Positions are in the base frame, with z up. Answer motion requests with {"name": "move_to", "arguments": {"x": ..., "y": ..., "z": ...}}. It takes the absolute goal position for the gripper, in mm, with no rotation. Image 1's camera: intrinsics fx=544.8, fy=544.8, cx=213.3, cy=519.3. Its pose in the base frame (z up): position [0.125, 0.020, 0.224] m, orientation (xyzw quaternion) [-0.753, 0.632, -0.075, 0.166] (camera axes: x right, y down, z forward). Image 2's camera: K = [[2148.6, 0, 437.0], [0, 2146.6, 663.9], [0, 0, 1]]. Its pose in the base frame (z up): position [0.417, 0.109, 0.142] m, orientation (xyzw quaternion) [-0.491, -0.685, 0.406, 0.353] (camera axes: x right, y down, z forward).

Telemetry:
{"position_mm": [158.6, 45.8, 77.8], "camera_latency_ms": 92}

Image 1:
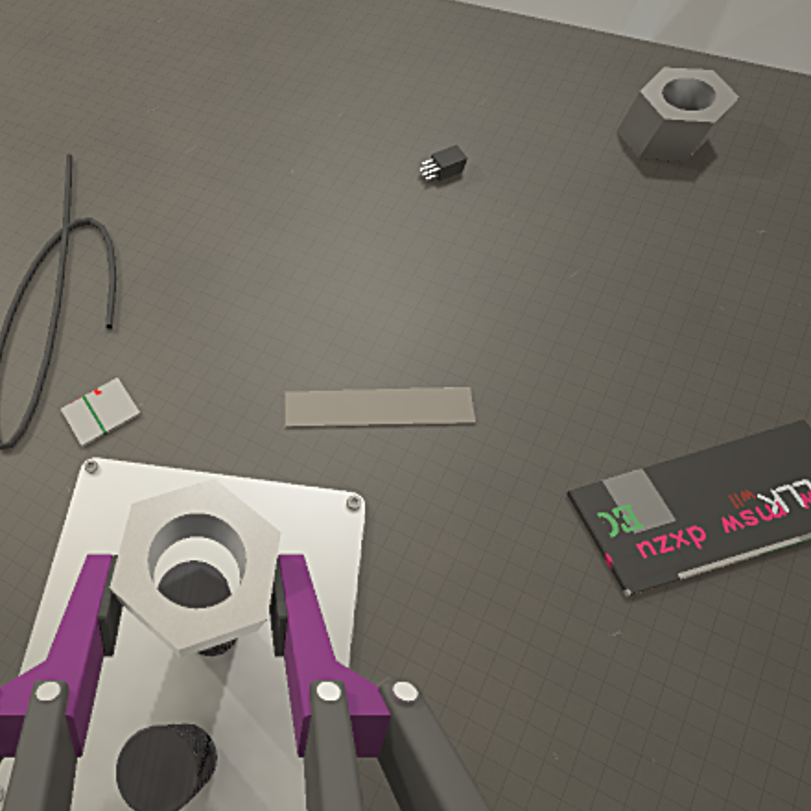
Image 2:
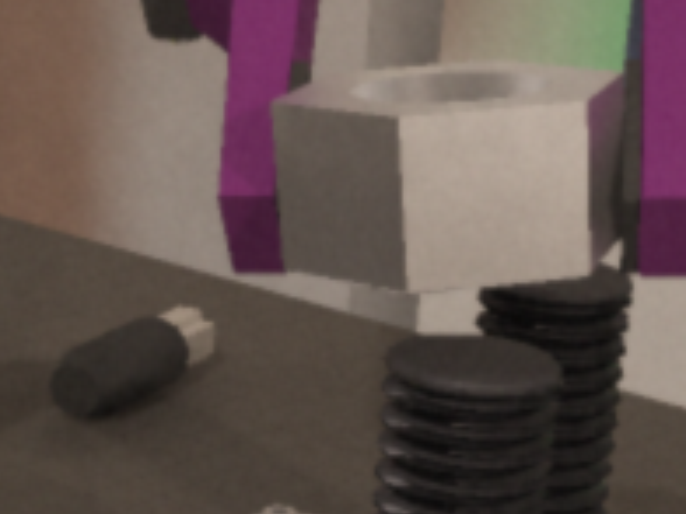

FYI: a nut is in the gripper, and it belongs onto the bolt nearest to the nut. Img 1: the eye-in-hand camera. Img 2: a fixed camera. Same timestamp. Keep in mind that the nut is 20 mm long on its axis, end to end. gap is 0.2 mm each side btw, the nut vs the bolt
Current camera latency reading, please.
92 ms
